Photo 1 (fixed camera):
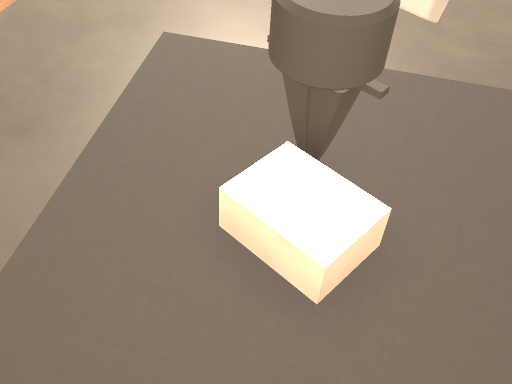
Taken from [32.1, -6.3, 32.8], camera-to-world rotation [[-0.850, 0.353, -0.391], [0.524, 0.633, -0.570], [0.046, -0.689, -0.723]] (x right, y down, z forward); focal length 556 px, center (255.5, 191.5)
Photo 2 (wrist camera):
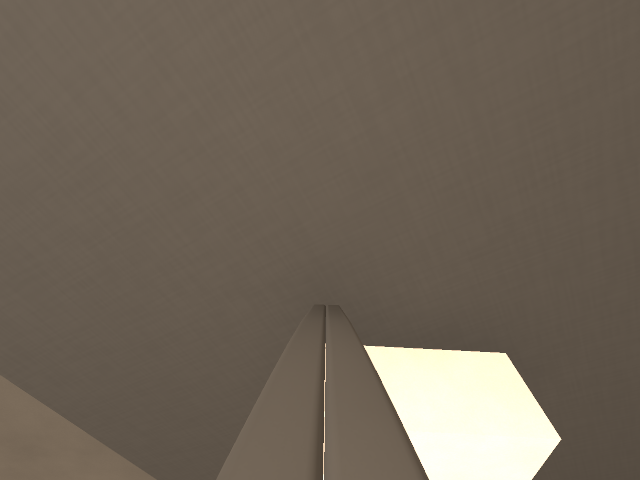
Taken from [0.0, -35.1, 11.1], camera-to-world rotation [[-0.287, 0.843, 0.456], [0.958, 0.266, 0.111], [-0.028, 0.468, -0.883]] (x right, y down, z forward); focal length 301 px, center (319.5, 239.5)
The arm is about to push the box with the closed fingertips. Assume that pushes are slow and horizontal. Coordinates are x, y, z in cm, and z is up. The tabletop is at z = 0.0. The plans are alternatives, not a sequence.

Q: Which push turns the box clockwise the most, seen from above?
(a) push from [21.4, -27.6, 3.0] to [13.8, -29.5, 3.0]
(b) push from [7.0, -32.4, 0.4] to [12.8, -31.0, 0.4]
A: (a)

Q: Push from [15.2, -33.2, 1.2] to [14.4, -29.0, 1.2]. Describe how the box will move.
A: It slides along with almost no turn.

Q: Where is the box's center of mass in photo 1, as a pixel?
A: [301, 217]
